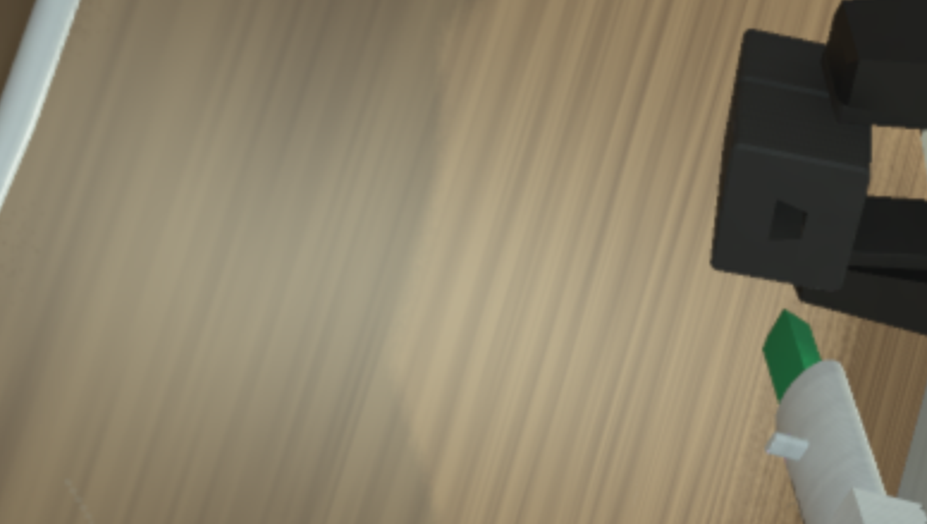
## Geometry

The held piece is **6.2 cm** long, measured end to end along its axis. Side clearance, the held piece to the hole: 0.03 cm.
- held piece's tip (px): (785, 324)
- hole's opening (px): (788, 223)
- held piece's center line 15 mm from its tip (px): (817, 427)
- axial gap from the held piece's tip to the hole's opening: 29.3 mm
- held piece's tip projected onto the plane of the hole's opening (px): (796, 145)
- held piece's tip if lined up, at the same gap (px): (776, 402)

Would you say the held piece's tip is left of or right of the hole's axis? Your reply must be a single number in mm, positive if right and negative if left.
0.3

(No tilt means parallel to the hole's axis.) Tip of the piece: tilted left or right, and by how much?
Left by 14°

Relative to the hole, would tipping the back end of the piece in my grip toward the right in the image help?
No

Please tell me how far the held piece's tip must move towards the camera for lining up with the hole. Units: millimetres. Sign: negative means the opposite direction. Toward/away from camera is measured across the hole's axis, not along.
-10.4

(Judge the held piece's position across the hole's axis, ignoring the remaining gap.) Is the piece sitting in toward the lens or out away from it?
in

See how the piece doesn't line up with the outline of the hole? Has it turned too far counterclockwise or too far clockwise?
clockwise

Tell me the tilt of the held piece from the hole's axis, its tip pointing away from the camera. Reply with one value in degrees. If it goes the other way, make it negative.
3

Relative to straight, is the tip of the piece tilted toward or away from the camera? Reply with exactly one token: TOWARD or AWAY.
AWAY
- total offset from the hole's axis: 10.4 mm
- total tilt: 14 degrees
